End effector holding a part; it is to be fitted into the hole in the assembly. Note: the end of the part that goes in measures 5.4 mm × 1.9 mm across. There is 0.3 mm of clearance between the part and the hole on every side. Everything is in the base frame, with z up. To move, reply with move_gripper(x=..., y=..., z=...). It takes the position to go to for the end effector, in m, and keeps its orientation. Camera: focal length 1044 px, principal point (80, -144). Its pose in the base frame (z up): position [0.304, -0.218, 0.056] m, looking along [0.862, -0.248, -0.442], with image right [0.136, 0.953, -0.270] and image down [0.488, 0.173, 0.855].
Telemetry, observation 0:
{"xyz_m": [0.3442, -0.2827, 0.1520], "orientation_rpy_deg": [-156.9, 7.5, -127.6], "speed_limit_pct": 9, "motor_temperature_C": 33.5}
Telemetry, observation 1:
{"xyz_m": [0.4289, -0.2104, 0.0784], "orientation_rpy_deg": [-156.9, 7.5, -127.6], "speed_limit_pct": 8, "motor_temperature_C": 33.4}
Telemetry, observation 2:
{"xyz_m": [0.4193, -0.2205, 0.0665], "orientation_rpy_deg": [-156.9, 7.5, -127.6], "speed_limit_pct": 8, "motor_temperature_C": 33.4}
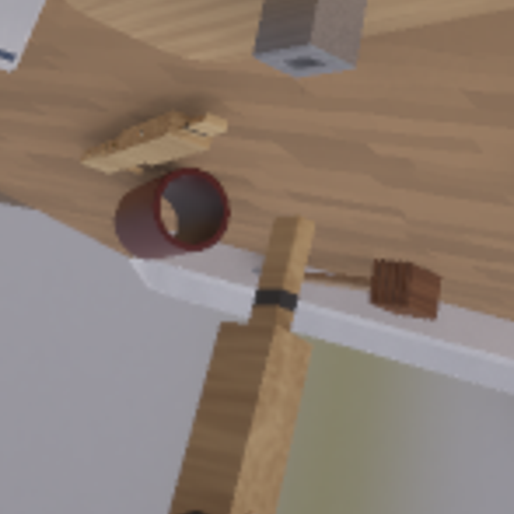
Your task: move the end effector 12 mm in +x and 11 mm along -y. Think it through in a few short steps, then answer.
Now at [0.4193, -0.2205, 0.0665]
Move by [0.0120, -0.0110, 0.0000]
x: 0.4193 + 0.0120 = 0.4313
y: -0.2205 - 0.0110 = -0.2315
z: 0.0665 + 0.0000 = 0.0665
Final answer: move_gripper(x=0.4313, y=-0.2315, z=0.0665)
